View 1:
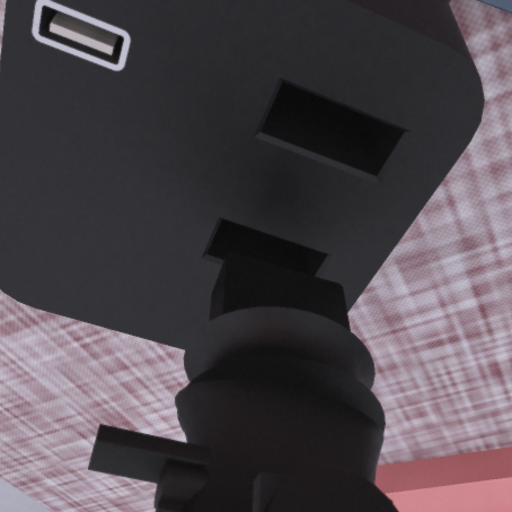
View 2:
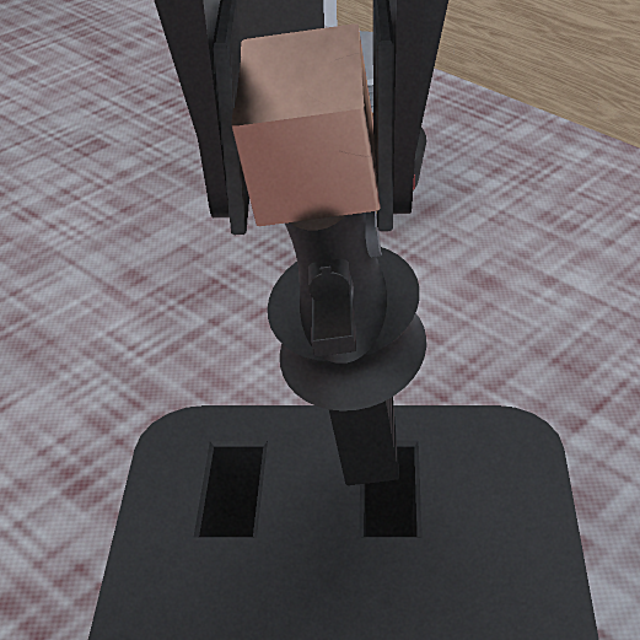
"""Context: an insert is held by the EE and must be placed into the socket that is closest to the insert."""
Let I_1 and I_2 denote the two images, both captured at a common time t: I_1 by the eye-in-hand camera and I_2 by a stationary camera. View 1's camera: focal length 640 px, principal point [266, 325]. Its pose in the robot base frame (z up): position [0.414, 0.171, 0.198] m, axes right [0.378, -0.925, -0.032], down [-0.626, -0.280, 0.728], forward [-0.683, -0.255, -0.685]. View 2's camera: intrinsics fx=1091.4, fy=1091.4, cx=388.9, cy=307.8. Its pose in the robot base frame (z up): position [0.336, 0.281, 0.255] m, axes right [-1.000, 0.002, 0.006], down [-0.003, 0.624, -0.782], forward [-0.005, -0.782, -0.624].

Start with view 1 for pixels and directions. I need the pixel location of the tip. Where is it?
[276, 286]
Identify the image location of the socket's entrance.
[266, 257]
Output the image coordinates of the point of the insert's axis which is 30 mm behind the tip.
[281, 406]
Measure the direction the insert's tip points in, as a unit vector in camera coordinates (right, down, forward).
[-0.01, -0.64, 0.77]
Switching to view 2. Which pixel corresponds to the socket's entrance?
[390, 486]
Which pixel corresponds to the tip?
[370, 439]
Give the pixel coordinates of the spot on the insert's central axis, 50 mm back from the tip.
[326, 211]
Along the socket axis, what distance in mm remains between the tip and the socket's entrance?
11.7 mm
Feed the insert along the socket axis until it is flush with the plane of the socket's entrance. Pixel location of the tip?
[371, 482]
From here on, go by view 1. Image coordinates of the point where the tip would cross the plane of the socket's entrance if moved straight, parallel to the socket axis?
[278, 246]
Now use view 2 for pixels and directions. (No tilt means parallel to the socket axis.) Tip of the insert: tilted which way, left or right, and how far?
8° to the right
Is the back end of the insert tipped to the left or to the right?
left
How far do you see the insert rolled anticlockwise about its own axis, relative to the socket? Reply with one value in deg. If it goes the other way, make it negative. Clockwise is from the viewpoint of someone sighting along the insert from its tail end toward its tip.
3
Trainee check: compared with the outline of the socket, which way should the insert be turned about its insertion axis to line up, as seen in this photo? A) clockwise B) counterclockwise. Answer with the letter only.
A
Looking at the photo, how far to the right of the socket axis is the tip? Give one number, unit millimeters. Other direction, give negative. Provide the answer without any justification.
-3.5
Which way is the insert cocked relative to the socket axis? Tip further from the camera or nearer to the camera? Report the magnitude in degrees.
0°
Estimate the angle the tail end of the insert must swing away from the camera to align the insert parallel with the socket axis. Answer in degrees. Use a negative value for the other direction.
0
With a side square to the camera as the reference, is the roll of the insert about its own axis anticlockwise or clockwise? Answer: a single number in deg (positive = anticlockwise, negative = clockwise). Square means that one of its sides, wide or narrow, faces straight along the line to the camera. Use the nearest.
-6
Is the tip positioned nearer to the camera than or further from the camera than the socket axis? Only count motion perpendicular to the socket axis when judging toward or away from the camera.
further
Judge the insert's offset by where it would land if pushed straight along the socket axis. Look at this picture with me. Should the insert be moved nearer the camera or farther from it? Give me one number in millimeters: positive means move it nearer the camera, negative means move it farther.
+0.9 mm
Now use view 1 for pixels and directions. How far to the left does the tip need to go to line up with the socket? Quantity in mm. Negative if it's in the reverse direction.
2.1
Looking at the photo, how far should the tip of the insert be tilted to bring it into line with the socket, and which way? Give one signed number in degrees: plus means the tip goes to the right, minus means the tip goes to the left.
2°
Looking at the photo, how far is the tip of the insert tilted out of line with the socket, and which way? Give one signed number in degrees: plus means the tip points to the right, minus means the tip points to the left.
-2°
